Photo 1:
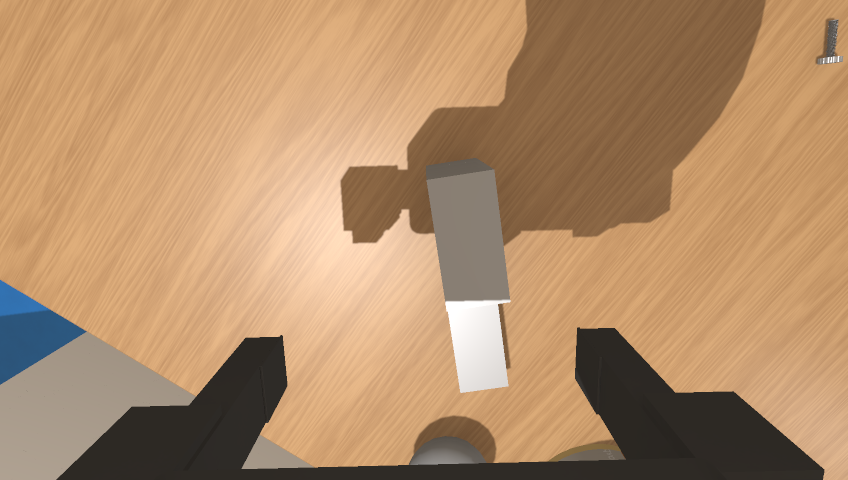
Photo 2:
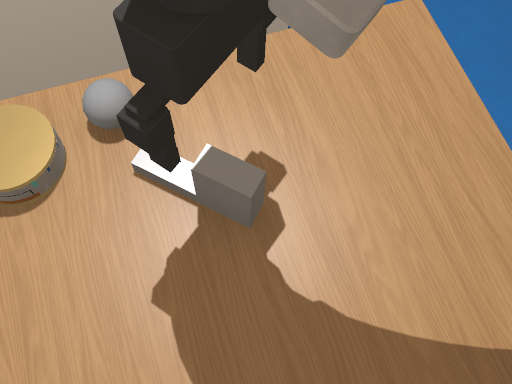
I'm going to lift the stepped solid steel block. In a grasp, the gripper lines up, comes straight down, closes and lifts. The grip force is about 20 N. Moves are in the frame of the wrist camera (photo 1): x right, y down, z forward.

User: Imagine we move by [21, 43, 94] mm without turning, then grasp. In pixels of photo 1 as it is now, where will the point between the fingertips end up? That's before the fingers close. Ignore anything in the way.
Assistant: [468, 397]

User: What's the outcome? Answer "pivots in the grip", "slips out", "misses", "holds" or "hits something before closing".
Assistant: misses

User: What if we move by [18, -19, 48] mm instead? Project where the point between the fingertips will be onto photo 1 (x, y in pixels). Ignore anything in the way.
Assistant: [471, 283]

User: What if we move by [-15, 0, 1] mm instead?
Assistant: [384, 355]

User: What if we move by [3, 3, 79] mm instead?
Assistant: [433, 324]

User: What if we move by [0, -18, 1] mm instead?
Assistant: [430, 301]

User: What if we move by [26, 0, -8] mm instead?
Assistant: [516, 363]

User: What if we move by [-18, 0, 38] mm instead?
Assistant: [384, 334]
